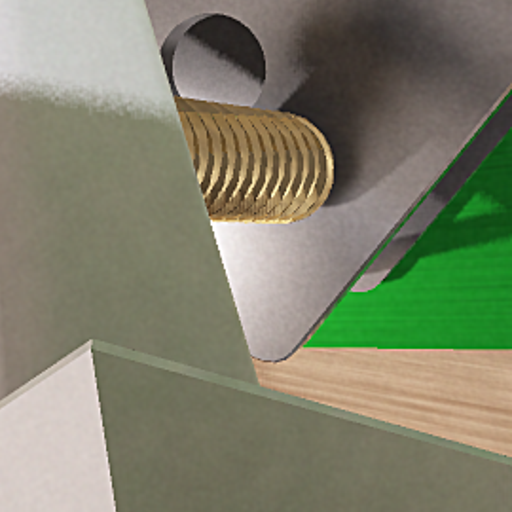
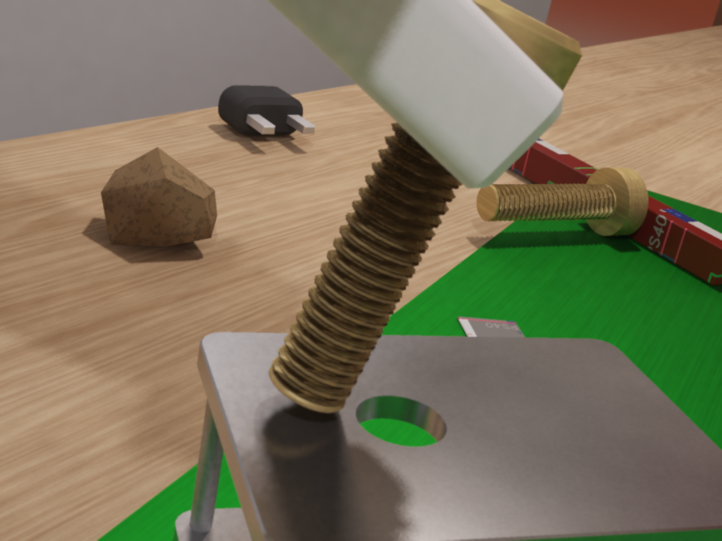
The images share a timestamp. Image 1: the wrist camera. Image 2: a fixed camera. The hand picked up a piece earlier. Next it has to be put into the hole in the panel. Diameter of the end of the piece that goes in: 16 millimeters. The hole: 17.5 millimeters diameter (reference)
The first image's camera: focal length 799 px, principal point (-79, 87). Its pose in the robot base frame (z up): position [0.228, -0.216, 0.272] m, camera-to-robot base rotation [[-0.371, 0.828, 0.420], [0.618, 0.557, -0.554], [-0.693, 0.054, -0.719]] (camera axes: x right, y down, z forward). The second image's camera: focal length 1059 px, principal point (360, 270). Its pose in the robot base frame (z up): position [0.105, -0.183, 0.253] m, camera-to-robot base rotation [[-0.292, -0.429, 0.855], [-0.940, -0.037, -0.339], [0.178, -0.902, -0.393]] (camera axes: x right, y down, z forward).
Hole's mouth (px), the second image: (401, 420)
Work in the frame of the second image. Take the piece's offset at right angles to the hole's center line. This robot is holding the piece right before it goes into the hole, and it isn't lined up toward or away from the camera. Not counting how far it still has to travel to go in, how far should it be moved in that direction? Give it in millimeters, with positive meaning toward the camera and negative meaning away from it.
-2.5 mm
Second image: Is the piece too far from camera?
No
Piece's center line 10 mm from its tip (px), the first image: (239, 164)
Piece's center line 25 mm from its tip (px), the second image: (365, 274)
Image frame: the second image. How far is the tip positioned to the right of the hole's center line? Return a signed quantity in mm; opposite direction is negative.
-18.7
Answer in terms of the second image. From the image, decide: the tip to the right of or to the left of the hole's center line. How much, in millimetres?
18.7 mm left
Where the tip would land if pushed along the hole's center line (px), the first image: (293, 165)
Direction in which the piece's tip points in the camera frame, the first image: [0.84, 0.11, 0.53]
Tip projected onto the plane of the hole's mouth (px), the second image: (302, 406)
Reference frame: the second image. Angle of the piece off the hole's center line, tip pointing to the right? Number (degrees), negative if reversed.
-15.3
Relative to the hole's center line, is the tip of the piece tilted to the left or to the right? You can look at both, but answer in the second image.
Left
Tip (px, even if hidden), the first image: (283, 168)
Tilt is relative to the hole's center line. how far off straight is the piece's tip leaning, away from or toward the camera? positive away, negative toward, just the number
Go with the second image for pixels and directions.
-6.5°
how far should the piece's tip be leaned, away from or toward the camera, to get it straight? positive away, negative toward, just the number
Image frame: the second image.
+6.5°
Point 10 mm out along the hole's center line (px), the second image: (411, 374)
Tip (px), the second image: (305, 389)
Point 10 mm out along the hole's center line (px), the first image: (179, 71)
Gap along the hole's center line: 3.7 mm
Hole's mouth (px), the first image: (208, 69)
